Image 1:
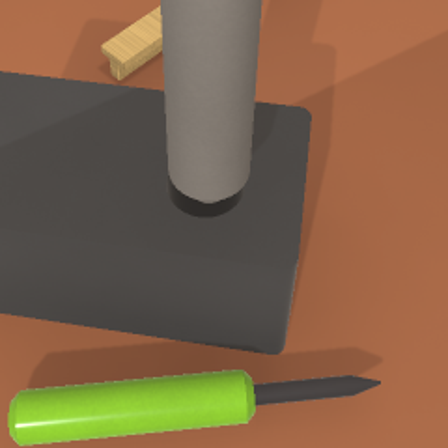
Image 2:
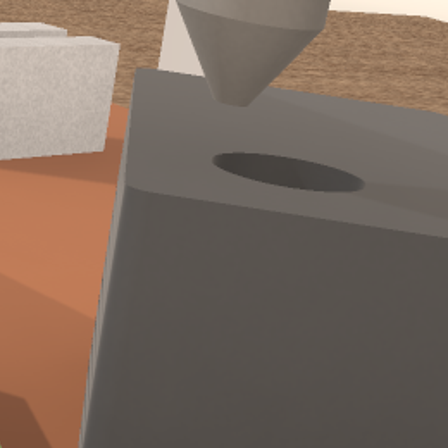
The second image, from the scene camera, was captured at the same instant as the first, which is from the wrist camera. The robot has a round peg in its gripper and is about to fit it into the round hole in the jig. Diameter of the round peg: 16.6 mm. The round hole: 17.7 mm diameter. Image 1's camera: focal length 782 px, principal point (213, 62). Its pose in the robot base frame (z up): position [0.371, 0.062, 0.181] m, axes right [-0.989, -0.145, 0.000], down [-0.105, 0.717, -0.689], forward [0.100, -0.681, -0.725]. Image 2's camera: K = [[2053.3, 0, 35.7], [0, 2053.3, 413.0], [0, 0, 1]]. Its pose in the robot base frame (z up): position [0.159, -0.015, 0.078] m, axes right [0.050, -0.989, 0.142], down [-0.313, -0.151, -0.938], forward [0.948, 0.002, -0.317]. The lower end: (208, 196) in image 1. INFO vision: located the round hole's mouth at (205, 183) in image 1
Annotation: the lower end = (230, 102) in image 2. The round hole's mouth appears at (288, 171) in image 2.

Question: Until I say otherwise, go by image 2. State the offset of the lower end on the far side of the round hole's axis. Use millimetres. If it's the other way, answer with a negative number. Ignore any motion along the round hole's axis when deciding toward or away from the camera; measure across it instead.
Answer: -2.6
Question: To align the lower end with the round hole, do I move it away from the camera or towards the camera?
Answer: away
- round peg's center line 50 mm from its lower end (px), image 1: (210, 19)
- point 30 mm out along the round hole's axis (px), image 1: (204, 96)
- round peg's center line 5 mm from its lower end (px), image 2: (240, 57)
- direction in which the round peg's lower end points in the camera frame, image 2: [-0.18, 0.93, 0.32]
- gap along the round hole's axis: 7.1 mm
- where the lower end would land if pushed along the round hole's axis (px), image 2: (220, 164)
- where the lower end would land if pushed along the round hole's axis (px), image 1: (208, 214)
